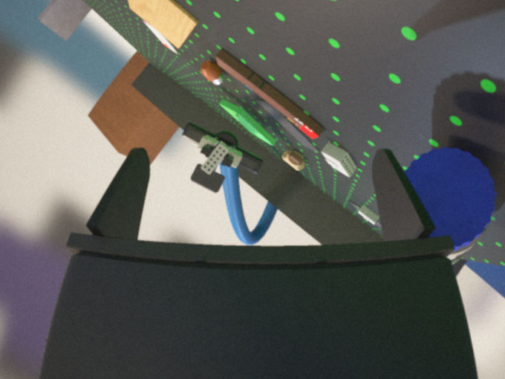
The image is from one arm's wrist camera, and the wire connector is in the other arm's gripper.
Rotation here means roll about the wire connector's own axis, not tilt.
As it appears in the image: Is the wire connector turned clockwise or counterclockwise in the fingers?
Clockwise
